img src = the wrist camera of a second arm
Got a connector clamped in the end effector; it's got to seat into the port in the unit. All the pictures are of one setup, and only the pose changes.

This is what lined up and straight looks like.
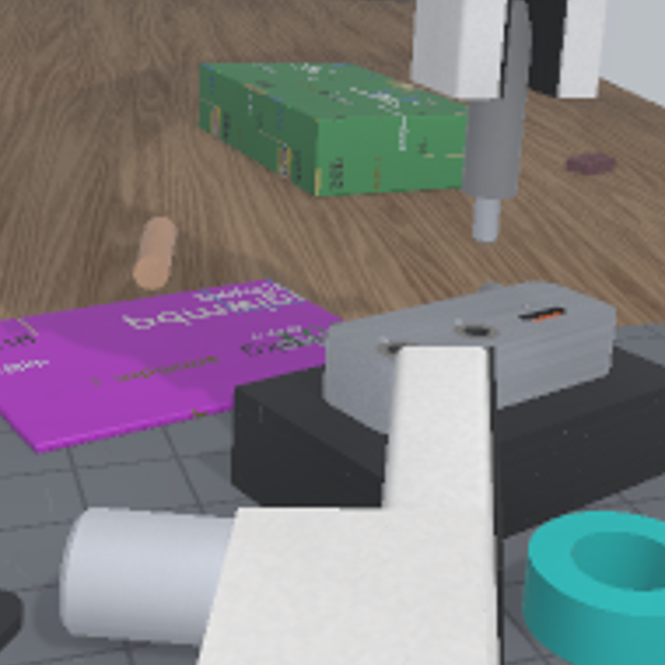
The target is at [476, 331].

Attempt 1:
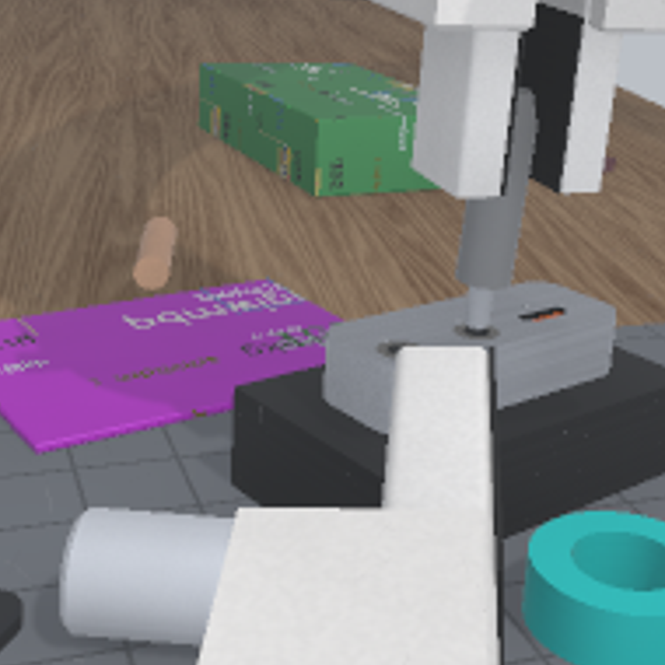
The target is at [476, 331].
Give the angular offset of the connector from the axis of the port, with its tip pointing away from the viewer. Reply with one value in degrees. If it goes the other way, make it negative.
2

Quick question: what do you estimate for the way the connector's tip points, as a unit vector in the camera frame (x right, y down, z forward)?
[-0.13, 0.94, 0.31]

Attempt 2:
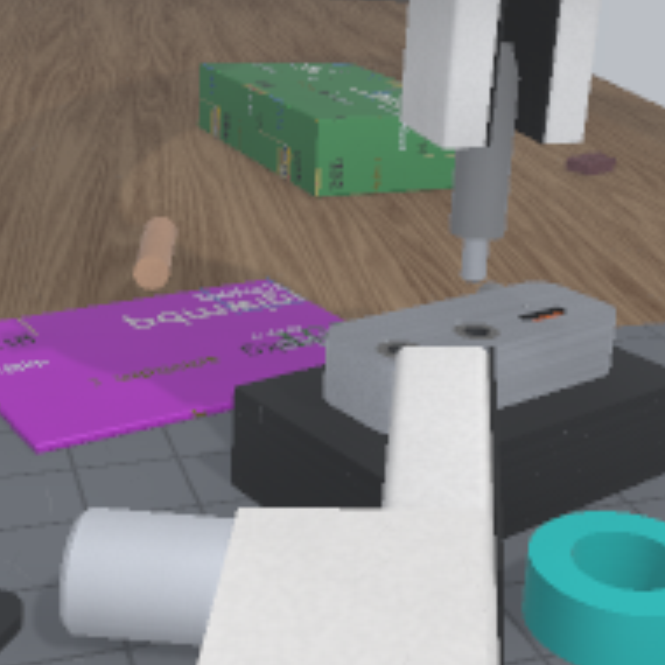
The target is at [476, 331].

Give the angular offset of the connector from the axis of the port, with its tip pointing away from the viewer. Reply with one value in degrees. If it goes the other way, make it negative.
1

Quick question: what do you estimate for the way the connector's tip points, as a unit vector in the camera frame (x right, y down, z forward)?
[-0.07, 0.96, 0.28]

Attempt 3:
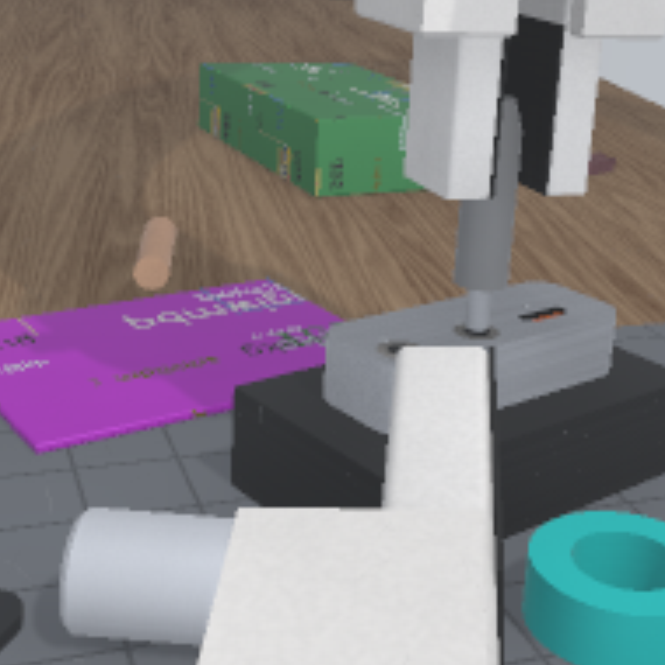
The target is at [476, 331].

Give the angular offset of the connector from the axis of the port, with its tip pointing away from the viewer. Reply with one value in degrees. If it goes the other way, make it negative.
0

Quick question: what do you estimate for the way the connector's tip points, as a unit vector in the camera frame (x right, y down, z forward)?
[-0.07, 0.96, 0.27]

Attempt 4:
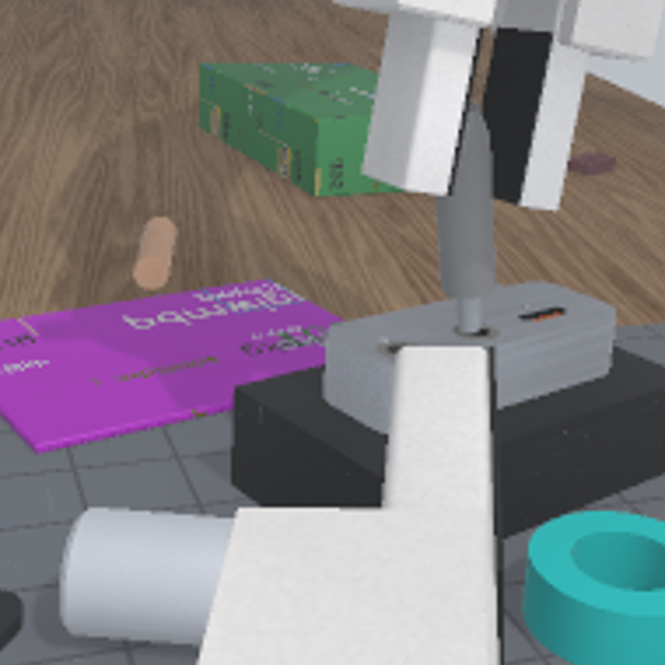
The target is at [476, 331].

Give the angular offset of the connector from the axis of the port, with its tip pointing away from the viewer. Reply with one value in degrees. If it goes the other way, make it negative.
10

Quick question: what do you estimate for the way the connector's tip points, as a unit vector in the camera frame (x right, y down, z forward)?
[0.06, 0.90, 0.43]

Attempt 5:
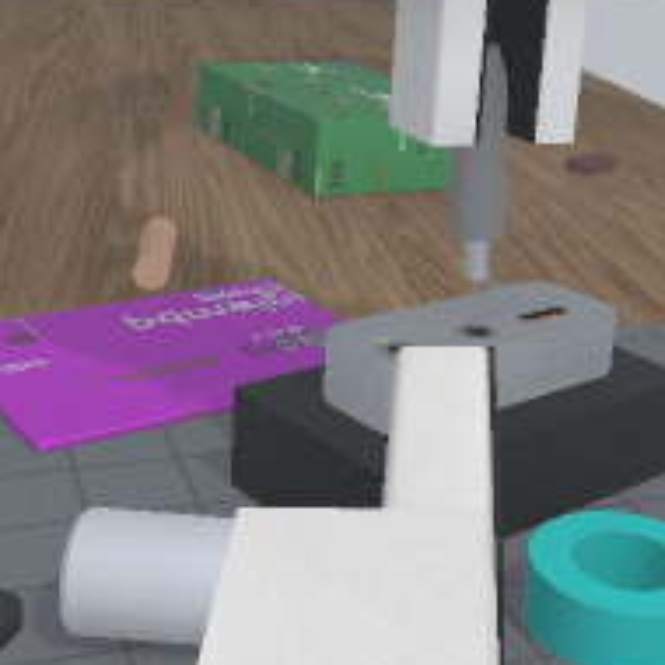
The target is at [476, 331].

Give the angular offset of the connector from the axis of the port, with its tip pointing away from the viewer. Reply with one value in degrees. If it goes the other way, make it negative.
2

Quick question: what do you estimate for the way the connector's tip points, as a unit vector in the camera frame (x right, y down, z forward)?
[0.00, 0.95, 0.31]

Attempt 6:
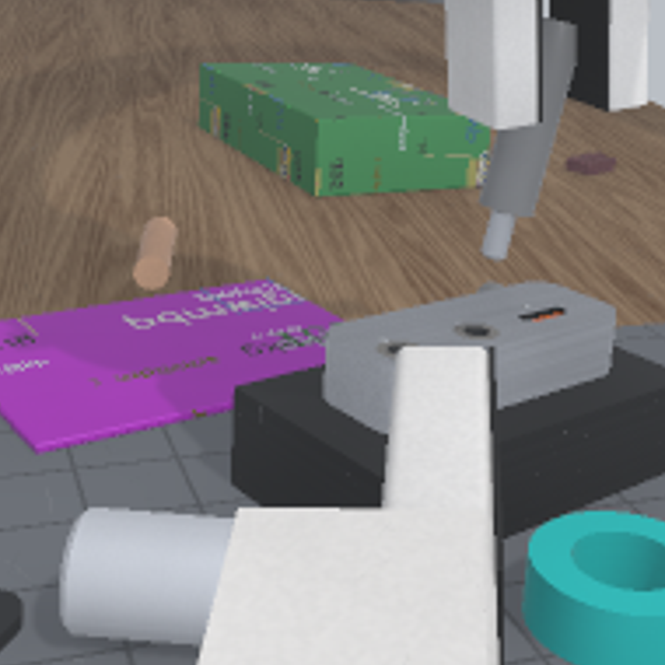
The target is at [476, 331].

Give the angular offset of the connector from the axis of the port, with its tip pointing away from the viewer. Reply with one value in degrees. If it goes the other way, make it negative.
-7

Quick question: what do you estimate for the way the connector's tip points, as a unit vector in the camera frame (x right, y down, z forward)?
[-0.25, 0.95, 0.16]

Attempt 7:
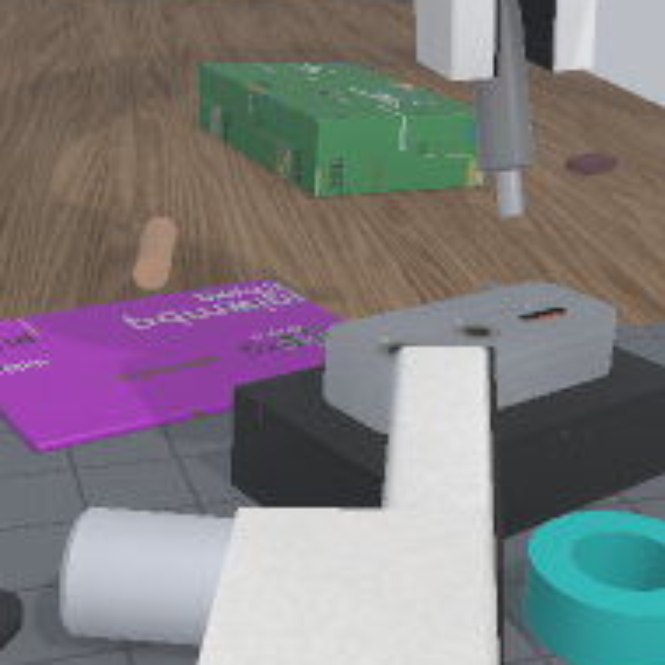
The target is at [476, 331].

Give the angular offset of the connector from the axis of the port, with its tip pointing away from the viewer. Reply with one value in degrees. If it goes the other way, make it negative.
-17

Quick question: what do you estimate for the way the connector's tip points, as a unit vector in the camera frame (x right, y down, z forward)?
[0.09, 1.00, -0.03]
